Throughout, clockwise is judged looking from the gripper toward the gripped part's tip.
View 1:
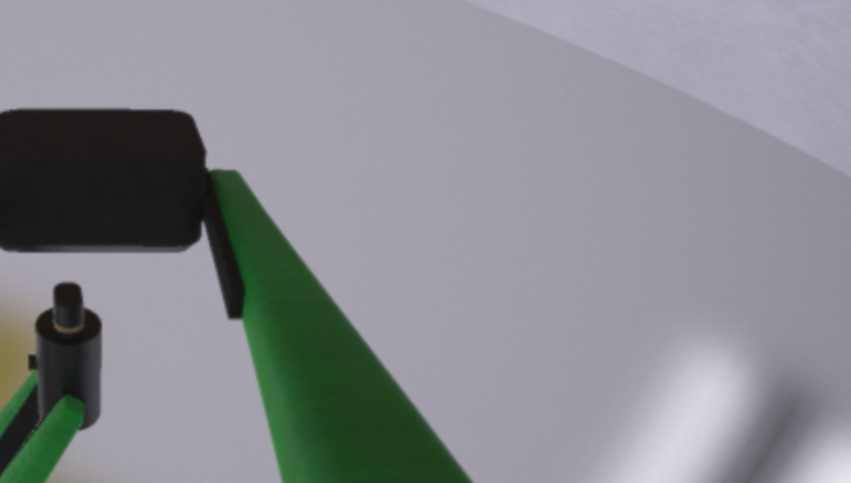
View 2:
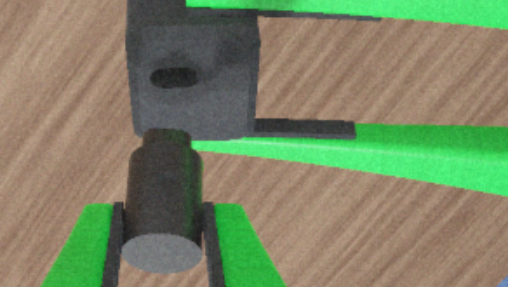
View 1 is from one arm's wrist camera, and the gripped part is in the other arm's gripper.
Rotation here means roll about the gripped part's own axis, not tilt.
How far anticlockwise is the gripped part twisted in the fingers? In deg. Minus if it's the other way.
-4
